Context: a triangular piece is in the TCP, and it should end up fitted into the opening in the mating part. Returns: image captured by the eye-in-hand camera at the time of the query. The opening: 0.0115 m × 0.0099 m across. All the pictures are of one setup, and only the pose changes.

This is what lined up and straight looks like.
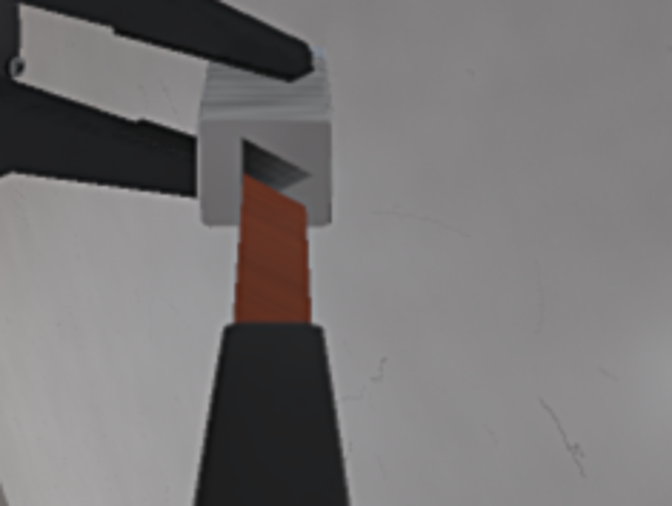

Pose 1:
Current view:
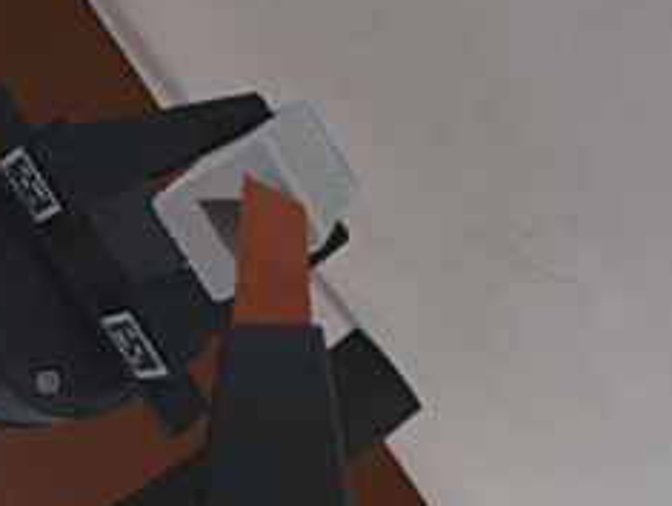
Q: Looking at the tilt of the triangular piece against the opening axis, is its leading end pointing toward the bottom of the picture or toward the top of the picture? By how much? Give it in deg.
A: Up, 10 degrees
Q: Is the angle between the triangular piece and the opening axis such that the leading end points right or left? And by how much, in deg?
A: Left, 14 degrees
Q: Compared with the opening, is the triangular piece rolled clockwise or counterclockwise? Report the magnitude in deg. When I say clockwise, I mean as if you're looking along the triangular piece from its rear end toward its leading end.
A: Clockwise, 35 degrees
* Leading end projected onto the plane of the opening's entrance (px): (270, 198)

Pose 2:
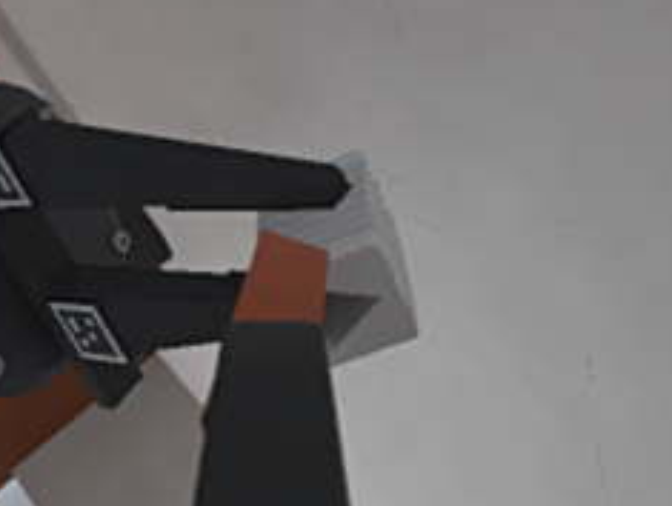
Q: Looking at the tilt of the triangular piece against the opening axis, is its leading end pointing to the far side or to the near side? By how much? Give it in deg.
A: Far side, 11 degrees
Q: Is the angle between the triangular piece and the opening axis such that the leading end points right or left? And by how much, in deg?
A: Right, 4 degrees
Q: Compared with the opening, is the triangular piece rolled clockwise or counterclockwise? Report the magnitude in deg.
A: Clockwise, 11 degrees
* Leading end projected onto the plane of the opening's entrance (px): (289, 247)

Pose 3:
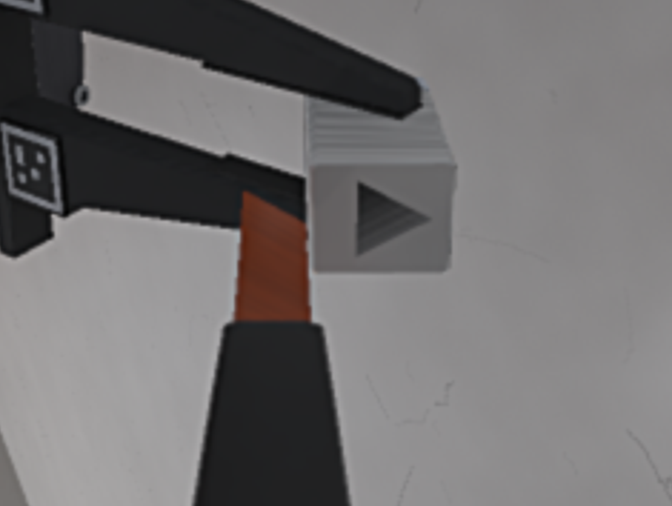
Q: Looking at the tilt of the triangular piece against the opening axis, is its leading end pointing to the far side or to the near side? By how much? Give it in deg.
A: Far side, 3 degrees
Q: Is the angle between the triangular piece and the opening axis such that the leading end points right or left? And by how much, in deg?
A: 0 degrees
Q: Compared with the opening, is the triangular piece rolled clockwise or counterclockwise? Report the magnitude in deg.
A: Clockwise, 1 degree
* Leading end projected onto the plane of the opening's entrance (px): (264, 221)
